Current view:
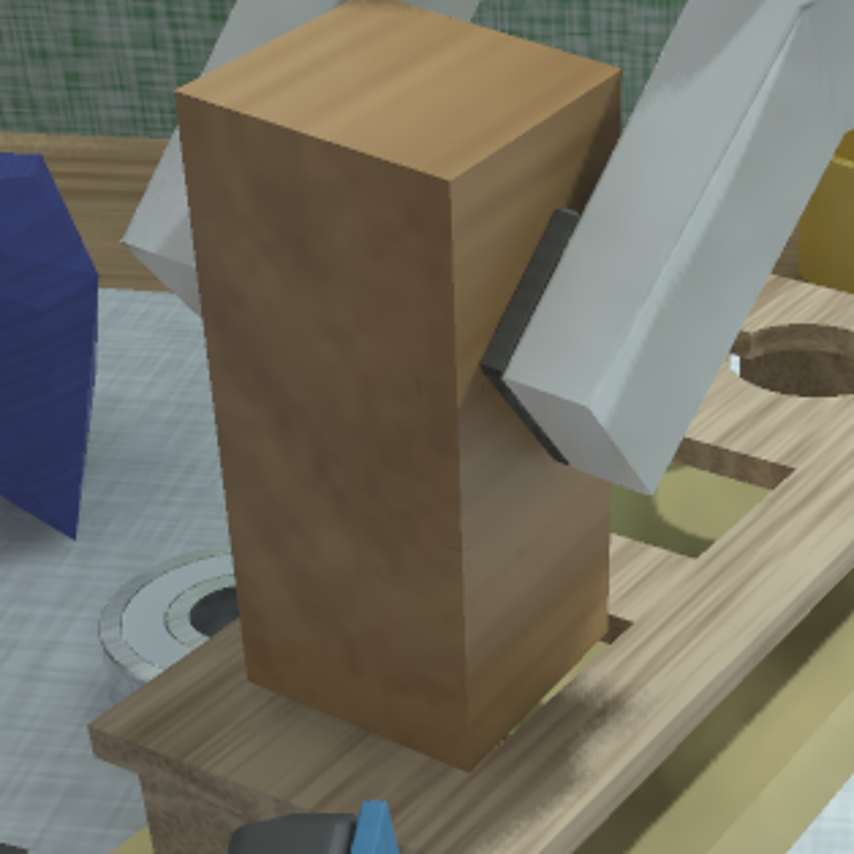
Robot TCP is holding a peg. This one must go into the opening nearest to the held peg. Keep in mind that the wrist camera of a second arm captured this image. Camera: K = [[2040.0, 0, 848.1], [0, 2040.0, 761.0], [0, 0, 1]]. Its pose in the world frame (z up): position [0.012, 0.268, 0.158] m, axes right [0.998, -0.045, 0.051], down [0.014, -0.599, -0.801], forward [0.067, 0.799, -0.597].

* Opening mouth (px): [461, 646]
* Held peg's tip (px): [432, 655]
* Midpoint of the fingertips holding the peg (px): [390, 371]
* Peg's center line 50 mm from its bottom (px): [411, 214]
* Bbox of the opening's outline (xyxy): [279, 556, 635, 748]
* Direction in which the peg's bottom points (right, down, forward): [-0.10, 0.74, 0.66]
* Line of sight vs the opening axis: 57°
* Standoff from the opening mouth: 2.0 mm
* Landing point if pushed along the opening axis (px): [433, 671]
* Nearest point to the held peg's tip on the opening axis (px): [460, 630]
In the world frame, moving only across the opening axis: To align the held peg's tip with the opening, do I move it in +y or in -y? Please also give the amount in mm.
+y, 4.8 mm
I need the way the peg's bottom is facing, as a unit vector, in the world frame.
[-0.04, 0.09, -1.00]
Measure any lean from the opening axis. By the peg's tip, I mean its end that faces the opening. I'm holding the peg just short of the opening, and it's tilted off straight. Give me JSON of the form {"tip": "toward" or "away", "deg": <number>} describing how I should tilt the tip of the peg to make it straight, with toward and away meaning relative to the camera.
{"tip": "toward", "deg": 5}
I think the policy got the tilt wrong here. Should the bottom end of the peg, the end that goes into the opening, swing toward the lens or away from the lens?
toward
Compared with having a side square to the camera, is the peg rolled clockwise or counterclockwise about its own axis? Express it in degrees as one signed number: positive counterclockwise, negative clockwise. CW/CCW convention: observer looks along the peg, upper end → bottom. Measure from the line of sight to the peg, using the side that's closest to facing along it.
-36
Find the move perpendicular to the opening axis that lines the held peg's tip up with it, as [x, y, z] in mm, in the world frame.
[2.4, 4.8, 0.0]
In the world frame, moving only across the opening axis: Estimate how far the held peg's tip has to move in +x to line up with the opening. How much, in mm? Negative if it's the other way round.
2.4
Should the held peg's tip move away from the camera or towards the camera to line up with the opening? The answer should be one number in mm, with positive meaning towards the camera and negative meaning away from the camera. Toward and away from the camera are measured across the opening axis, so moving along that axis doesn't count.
-4.4
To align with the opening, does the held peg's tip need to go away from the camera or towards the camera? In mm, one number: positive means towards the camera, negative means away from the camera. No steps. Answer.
-4.4
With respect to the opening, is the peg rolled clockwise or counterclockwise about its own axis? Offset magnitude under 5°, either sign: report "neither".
neither
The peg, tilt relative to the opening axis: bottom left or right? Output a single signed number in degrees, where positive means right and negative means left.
-2
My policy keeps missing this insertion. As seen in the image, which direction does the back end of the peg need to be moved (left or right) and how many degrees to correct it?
Left, 2 degrees
